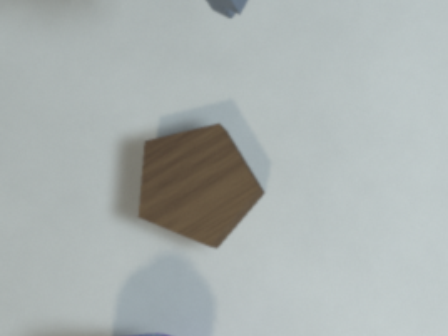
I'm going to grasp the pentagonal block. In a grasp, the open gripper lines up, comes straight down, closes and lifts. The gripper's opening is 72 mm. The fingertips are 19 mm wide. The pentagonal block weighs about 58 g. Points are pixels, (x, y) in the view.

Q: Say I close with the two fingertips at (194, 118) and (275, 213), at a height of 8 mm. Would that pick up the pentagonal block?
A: Yes
